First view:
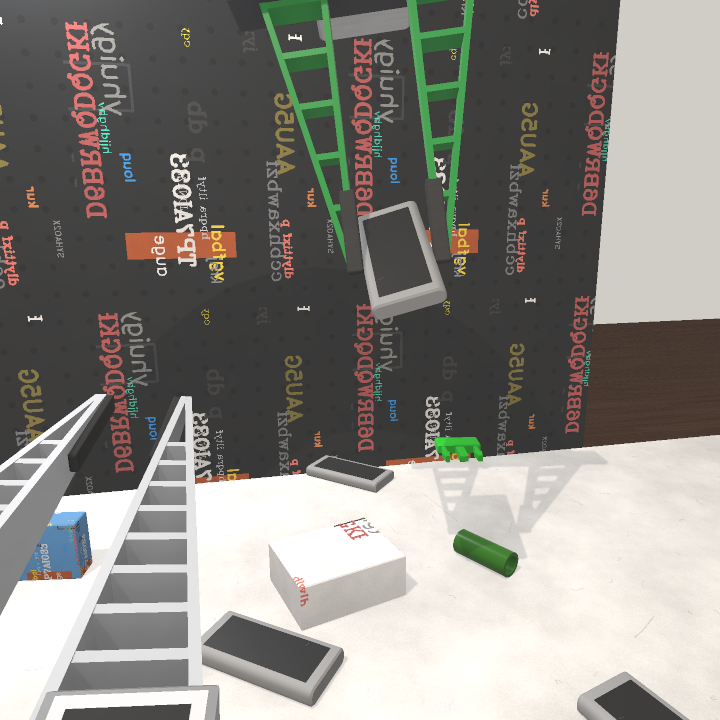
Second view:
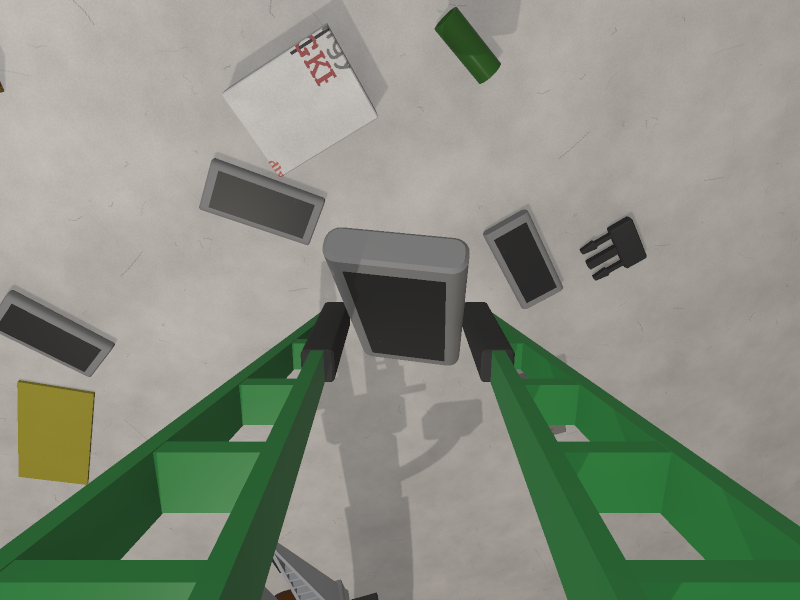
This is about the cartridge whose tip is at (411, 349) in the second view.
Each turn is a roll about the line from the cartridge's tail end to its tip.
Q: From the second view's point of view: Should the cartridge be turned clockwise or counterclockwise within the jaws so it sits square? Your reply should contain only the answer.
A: Counterclockwise
